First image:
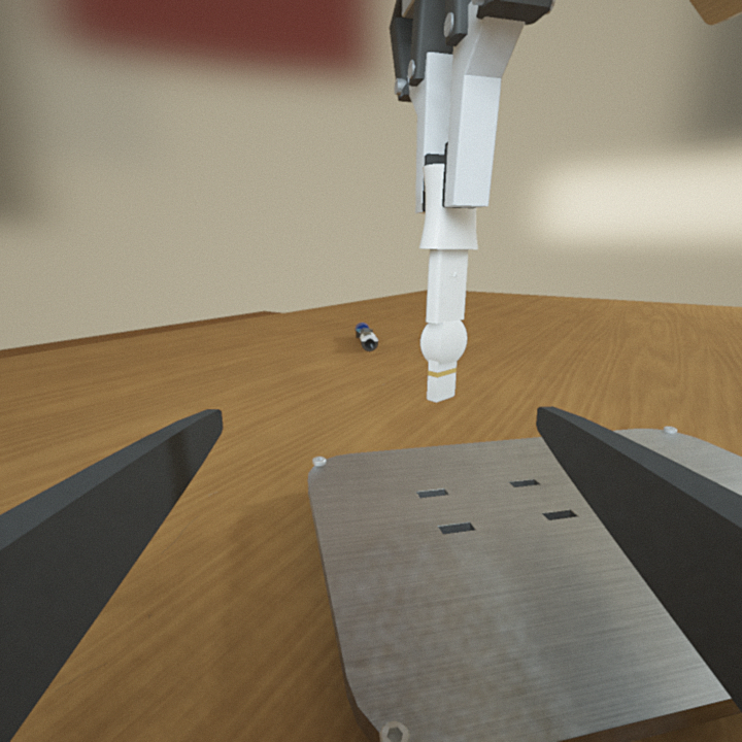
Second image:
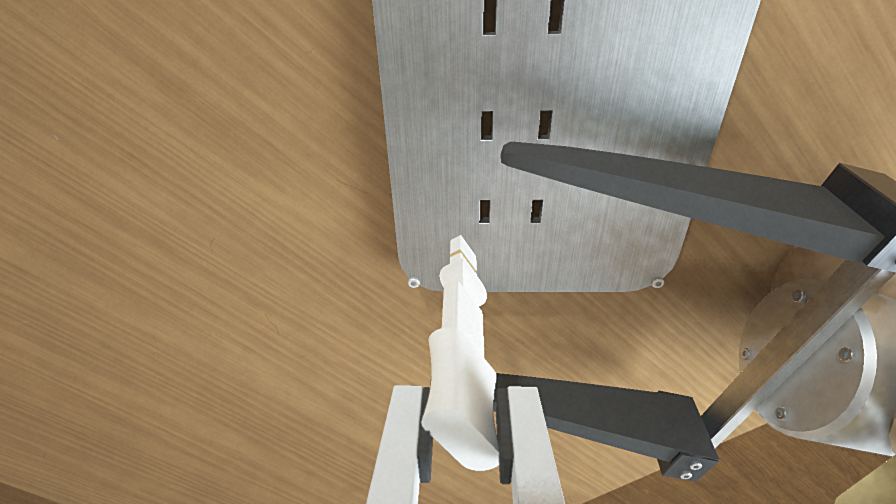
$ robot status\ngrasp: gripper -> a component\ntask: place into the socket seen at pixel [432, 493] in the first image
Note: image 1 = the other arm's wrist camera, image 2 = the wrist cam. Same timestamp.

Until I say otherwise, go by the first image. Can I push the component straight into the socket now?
Not yet. Roll the component 30.7° clockwise, as seen from its back end. Shift the component 0.8 mm to the left and 8.8 mm toward the viewer. Then guide it straight in.
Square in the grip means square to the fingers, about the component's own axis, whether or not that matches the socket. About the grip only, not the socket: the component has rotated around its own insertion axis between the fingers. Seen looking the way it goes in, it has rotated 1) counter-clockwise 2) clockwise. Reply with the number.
1
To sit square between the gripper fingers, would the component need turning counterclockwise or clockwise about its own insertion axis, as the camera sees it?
Clockwise
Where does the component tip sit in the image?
(440, 397)
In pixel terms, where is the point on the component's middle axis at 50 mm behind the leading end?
(450, 237)
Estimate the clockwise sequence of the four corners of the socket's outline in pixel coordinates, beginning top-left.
(416, 491), (444, 488), (449, 494), (420, 497)
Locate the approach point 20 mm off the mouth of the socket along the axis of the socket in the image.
(435, 436)
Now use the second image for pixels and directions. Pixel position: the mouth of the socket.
(484, 211)
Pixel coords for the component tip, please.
(463, 247)
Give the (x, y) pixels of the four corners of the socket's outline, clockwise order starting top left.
(479, 200), (490, 200), (489, 223), (479, 223)
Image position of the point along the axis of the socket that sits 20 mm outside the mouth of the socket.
(486, 241)
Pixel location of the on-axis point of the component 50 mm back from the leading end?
(463, 369)
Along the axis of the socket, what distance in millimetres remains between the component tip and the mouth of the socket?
29.8 mm
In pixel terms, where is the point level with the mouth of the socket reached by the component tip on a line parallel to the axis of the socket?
(463, 202)
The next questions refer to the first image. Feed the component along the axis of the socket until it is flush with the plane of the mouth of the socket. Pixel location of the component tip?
(436, 480)
